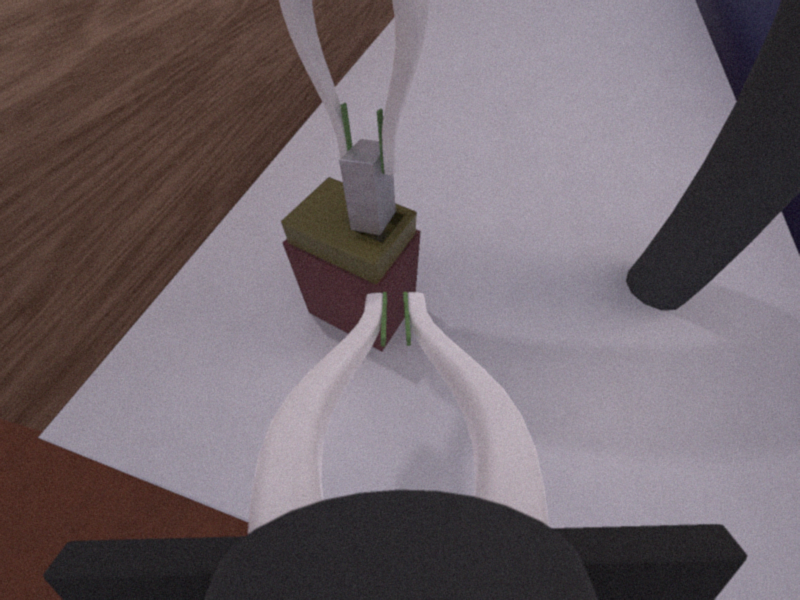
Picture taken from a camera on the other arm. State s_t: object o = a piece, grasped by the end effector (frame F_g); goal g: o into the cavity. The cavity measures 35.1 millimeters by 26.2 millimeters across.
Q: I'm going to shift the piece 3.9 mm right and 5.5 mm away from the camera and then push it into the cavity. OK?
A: Not yet. Swing the piece's rear end 2.4° right and 9.6° towards the camera, pivoting on its leading end. Turn it 9.8° clockwise, as seen from its rear end. Then make that move, and push it straight in.

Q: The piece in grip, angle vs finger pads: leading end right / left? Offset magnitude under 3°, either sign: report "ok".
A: ok

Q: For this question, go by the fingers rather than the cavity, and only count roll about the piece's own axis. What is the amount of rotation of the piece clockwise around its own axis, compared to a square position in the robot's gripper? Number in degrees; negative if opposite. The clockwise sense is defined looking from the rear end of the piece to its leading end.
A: -9.8

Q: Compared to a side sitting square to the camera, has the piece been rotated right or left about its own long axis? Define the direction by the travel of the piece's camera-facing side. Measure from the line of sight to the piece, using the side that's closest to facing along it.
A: left

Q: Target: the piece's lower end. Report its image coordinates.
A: (374, 220)

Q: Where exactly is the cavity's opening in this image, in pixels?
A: (379, 220)

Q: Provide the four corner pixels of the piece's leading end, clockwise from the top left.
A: (368, 207), (394, 212), (379, 235), (352, 229)

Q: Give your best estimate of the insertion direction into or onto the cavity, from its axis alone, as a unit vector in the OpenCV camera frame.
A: [-0.01, 0.56, 0.83]

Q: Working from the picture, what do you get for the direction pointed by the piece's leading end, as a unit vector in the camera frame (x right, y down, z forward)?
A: [0.04, 0.69, 0.73]

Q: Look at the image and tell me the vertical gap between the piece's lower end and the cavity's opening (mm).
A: 5.2 mm

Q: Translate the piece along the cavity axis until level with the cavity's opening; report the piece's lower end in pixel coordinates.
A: (374, 225)
